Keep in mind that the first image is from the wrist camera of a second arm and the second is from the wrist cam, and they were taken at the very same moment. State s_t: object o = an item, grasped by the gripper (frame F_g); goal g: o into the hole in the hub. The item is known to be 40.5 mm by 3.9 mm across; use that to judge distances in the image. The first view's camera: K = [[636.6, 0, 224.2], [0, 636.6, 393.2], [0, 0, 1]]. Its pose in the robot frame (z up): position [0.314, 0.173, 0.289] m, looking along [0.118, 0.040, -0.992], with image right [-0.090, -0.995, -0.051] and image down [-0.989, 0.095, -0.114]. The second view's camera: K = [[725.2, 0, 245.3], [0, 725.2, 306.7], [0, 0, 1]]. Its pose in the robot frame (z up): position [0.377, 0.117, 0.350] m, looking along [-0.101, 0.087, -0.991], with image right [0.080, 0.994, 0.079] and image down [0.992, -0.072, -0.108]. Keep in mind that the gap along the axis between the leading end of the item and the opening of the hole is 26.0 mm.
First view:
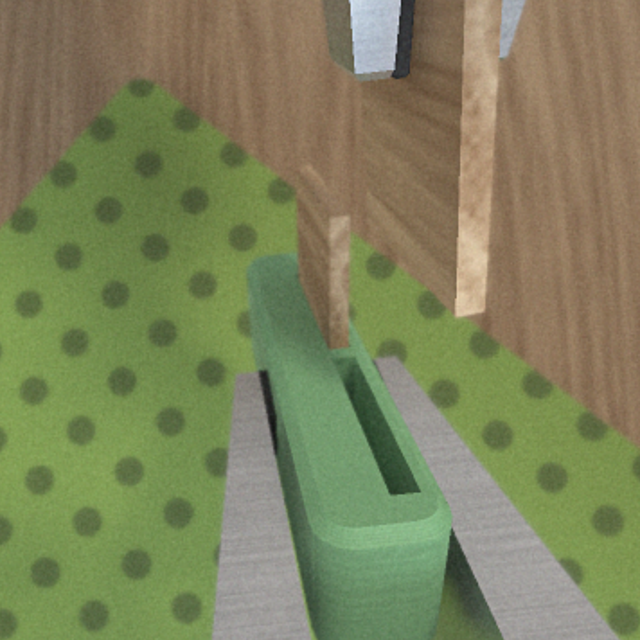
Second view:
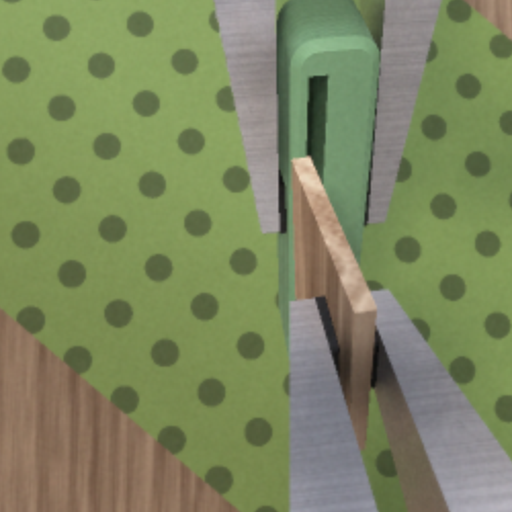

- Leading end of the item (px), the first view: (415, 261)
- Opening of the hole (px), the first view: (369, 415)
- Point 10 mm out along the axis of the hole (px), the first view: (371, 365)
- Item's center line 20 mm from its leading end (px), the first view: (414, 128)
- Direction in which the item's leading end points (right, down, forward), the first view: [0.17, 0.83, 0.54]
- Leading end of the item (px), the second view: (301, 233)
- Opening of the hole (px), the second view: (315, 153)
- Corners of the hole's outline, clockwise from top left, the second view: (308, 76), (328, 75), (321, 218), (304, 219)
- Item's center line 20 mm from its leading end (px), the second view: (324, 293)
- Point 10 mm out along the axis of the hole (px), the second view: (322, 176)
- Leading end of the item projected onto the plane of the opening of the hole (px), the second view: (285, 168)
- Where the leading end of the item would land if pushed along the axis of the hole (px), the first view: (405, 398)
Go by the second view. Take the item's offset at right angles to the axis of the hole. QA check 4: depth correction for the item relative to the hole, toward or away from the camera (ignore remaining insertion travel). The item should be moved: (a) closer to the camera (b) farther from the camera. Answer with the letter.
a
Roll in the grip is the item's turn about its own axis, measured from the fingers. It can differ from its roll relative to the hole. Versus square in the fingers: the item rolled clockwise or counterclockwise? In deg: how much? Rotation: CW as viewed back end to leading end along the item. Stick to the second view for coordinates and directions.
0 degrees
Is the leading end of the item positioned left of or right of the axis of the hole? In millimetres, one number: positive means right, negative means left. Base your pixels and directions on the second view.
-8.1
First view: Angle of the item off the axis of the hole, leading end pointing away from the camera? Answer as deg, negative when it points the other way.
1
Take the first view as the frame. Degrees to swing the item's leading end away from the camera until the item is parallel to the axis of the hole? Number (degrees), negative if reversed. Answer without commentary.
-1
